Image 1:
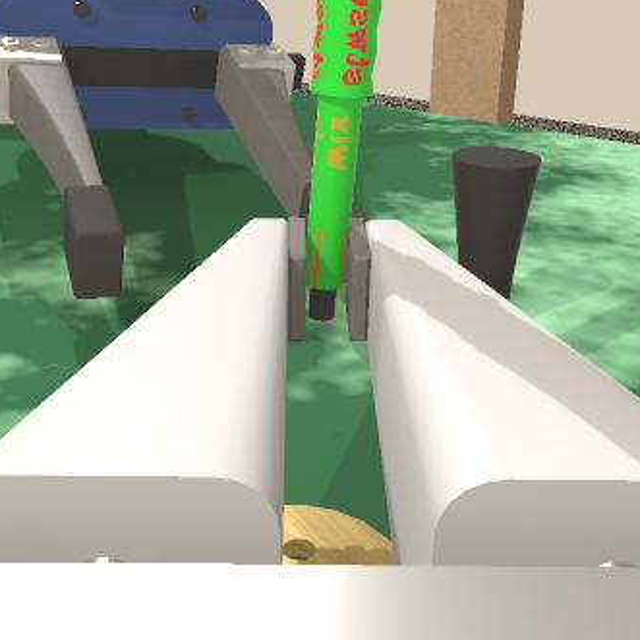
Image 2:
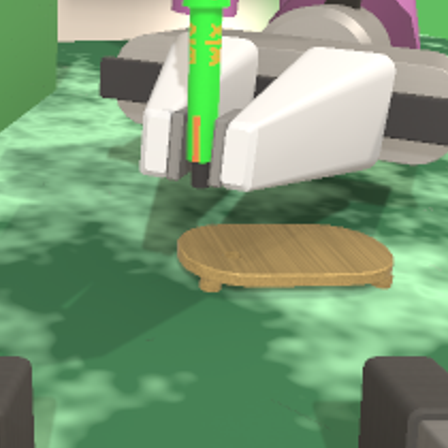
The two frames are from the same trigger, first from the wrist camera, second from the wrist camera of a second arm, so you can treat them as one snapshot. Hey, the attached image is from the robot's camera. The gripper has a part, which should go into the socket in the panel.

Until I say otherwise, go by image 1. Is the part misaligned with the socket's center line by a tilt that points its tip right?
No

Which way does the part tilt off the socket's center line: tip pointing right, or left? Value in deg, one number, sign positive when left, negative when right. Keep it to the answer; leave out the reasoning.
3

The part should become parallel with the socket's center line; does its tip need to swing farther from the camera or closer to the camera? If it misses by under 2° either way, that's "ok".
ok

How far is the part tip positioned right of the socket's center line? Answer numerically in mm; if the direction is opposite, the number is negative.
2.4

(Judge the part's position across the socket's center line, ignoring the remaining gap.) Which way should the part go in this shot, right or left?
It should go left.

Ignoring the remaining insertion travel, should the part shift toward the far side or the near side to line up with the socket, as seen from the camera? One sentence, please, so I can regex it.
It should shift toward the near side.

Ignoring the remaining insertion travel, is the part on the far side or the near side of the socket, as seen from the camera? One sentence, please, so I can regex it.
It is on the far side.
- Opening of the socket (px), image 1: (299, 549)
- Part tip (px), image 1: (320, 316)
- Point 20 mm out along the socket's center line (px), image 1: (301, 418)
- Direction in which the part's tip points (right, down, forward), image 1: [-0.08, 0.93, 0.36]
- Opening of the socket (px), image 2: (232, 255)
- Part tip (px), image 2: (200, 185)
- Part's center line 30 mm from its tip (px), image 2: (205, 25)
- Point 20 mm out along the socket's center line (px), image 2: (242, 173)
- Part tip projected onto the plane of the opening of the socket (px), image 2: (191, 292)
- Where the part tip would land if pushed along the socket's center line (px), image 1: (317, 451)
